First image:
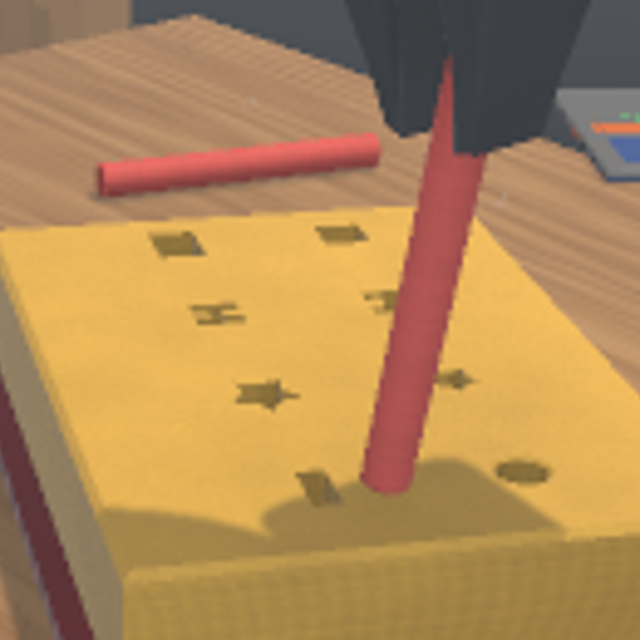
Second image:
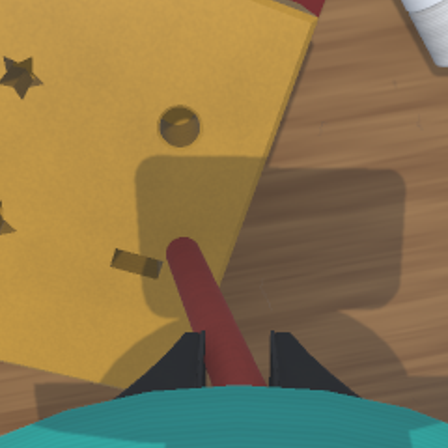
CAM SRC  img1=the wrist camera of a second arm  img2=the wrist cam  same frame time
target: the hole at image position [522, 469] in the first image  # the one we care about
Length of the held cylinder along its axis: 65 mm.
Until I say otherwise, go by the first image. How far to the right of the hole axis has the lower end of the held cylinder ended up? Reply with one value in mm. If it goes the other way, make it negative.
-18.1
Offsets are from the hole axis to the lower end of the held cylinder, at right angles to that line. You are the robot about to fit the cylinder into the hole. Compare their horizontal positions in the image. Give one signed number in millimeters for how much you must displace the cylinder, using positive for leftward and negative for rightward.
-18.1 mm
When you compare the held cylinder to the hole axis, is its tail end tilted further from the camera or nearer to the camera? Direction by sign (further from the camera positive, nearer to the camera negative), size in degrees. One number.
-2
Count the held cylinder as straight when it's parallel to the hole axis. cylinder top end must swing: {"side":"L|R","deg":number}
{"side":"L","deg":7}
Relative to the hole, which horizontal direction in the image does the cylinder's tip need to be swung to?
Right
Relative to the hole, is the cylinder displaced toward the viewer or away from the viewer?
Toward the viewer
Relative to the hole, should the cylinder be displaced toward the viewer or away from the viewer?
Away from the viewer
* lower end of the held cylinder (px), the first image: (385, 482)
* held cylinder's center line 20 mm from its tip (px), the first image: (416, 338)
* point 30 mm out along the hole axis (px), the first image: (553, 250)
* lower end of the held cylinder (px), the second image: (182, 252)
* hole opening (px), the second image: (180, 128)
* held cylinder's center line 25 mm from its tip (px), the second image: (203, 301)
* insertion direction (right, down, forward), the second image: [-0.13, -0.47, 0.88]
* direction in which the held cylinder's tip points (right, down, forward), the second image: [-0.23, -0.40, 0.89]
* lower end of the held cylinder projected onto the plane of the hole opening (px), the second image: (182, 245)
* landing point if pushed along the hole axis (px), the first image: (382, 509)
